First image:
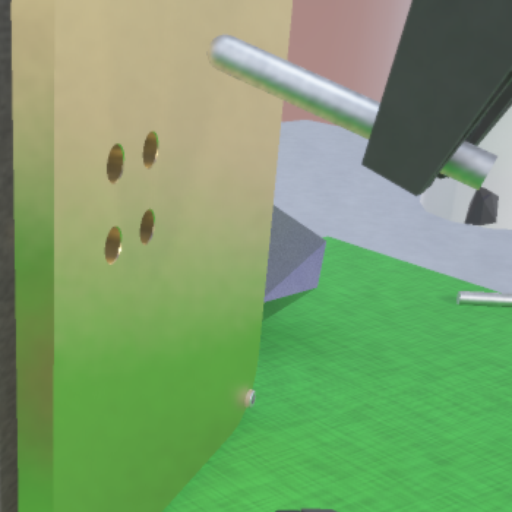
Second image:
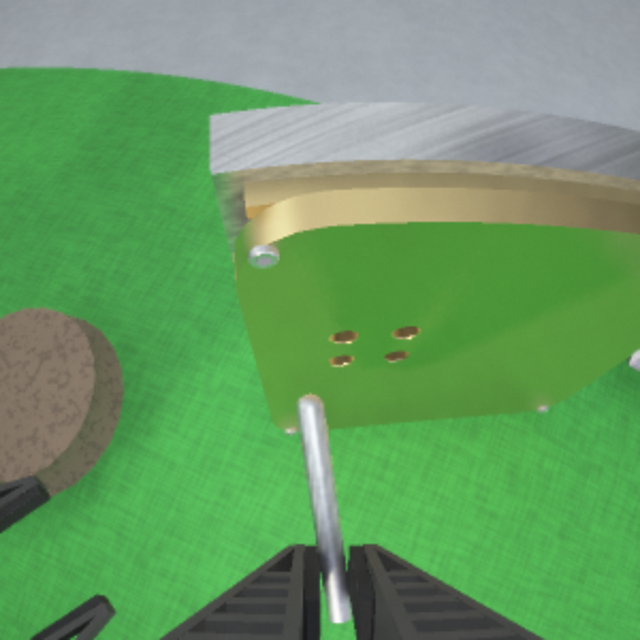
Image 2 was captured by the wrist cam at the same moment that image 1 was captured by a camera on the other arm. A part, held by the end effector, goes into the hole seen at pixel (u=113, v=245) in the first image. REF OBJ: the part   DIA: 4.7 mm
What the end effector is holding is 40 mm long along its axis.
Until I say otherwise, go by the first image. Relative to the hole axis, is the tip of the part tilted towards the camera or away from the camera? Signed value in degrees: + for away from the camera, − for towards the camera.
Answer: -7

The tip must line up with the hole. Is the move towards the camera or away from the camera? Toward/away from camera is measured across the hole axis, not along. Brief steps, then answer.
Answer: The first image: tip at (209, 46), hole at (113, 245)
The second image: tip at (308, 394), hole at (341, 360)
Let g be the gap along the axis, d the offset away from the first image's camera, and s the offset downward in the first image
s ≈ -30.0 mm
In the first image it looks 8.4 mm out along the axis: 0.91 g + 0.42 d + 0.04 s = 8.4
In the second image it looks -6.1 mm across the axis (right is positive): 0.95 d - 0.31 s = -6.1
Solving: g = 18.0 mm, d = -16.2 mm
Answer: Away

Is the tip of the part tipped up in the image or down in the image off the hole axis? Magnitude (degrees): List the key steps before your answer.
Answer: Tip at (209, 46)
30 mm back along its center line: (415, 140)
If it were straight, that would be at (441, 59)
The difference has a component of 80.3 px down in the image
At about 8.47 px/mm, that's 80.3 / 8.47 = 9.5 mm
Its back end leans asin(9.5 / 30) = 18° that way, so its tip points up in the image
Answer: 18° up
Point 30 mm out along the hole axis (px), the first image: (291, 273)
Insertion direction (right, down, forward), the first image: [-0.88, -0.21, 0.43]
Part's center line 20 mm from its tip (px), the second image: (325, 512)
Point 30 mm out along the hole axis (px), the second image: (357, 486)
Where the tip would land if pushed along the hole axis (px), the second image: (297, 297)
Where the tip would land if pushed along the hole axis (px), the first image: (89, 38)

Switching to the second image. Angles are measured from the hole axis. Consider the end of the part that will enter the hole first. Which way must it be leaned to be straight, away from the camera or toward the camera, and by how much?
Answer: Away from the camera, 20°

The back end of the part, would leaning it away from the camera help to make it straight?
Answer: No
